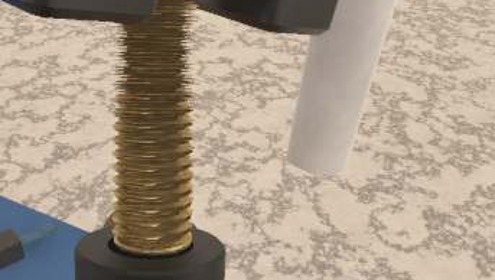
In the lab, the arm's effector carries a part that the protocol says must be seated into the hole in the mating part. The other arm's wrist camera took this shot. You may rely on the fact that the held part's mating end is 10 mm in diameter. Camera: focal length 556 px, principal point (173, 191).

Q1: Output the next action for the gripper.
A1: It's lined up and straight, so push it straight in.
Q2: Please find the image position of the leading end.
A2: (152, 242)
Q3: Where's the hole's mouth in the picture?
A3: (150, 243)
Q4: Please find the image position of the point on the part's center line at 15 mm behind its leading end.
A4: (153, 121)
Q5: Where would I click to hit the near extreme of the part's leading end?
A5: (152, 256)
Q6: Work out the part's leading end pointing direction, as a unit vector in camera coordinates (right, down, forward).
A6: [-0.02, 0.97, 0.25]
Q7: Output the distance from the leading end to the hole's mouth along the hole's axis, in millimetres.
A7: 0
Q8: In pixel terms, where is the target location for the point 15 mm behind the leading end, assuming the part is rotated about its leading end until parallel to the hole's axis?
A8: (153, 121)
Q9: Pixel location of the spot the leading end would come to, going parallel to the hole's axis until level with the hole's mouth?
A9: (152, 244)
